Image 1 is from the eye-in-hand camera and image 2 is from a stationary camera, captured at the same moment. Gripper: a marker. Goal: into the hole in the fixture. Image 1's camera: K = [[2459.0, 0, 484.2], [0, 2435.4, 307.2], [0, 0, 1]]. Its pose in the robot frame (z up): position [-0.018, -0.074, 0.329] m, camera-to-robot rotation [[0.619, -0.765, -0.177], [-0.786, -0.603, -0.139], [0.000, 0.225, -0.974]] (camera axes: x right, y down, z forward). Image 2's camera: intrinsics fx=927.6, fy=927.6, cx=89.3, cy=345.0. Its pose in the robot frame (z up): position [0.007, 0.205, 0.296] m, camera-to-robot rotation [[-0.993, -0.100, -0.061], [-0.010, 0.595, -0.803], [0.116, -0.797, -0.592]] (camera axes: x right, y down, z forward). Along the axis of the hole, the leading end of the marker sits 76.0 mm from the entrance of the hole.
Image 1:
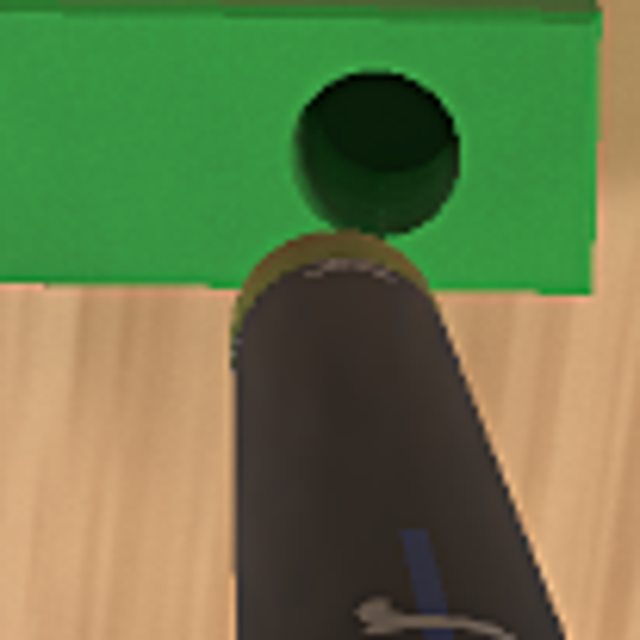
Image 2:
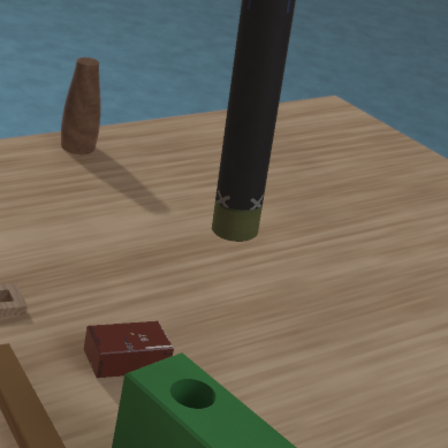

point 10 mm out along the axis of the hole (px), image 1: [371, 170]
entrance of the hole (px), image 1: [375, 155]
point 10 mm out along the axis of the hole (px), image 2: [197, 374]
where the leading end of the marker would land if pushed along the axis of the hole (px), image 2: [196, 392]
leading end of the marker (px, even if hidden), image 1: [335, 327]

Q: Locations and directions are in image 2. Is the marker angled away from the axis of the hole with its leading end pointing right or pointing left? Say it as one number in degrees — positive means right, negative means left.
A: 5

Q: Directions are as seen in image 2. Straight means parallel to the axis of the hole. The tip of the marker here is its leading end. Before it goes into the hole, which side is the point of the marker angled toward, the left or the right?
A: It's angled toward the right.
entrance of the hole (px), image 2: [193, 393]

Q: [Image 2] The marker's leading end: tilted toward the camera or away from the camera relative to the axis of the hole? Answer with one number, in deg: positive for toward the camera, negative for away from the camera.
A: 4

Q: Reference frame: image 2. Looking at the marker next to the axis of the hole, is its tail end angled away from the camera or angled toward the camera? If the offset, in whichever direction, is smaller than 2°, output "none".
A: away
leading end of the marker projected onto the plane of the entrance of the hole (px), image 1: [375, 170]
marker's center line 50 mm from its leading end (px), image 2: [254, 97]

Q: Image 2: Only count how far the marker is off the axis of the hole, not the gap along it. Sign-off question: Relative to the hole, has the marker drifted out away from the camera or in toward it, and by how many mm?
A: Out away from the camera, 1 mm

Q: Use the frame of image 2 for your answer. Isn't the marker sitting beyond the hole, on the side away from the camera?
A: Yes
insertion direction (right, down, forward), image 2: [-0.12, 0.80, 0.59]
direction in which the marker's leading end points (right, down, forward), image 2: [-0.05, 0.85, 0.53]
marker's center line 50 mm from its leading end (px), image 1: [371, 512]
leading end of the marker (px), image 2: [234, 232]
